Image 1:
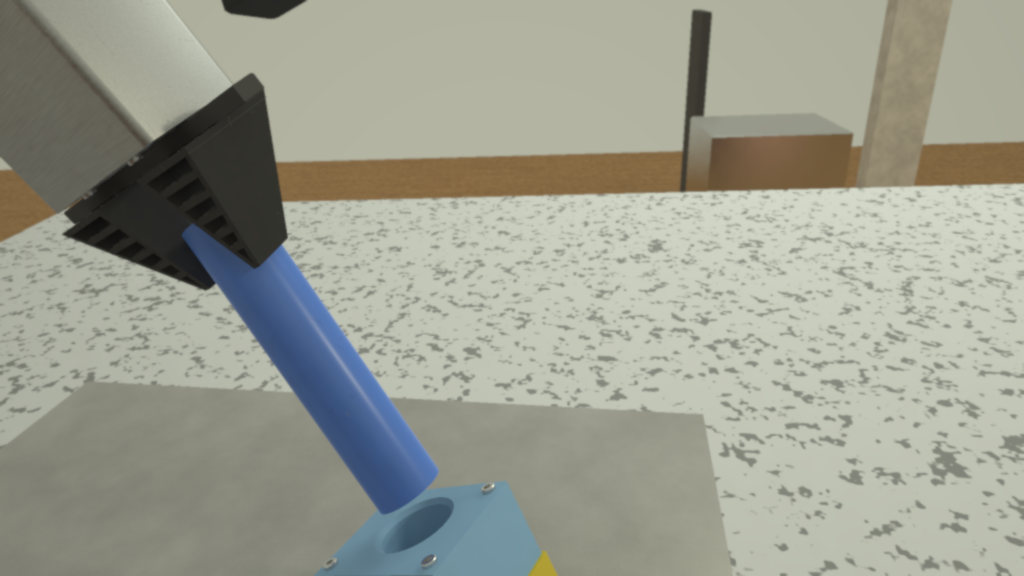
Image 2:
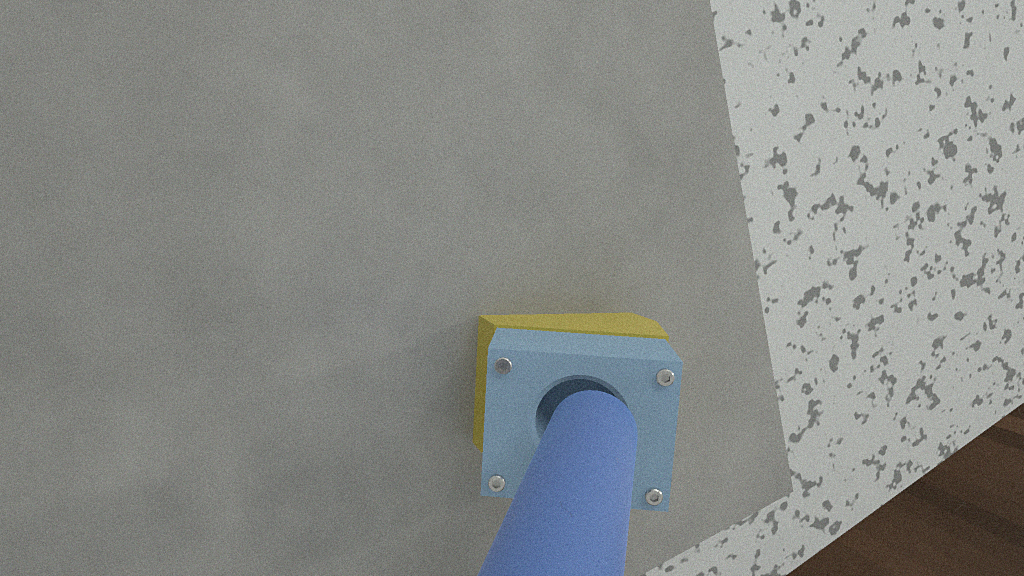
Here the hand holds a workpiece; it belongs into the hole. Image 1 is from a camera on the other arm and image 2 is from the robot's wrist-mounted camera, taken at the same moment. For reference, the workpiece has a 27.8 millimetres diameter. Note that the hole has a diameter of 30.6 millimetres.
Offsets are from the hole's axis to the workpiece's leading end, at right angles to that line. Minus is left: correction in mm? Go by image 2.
-4.0 mm

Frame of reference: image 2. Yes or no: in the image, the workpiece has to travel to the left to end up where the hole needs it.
Yes

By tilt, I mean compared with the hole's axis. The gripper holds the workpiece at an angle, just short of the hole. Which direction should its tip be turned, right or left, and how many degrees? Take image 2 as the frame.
Left, 9 degrees

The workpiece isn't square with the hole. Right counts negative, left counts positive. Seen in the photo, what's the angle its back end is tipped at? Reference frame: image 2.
9°

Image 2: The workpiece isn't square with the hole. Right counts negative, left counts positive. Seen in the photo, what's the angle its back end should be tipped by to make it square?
-9°

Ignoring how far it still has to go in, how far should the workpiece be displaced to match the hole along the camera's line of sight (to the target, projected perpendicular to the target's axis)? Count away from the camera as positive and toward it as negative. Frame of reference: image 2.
+1.9 mm

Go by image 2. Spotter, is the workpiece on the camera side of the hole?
Yes

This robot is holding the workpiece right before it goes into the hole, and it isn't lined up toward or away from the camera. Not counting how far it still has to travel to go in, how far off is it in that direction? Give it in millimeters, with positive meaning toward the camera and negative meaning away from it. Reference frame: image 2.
+1.9 mm
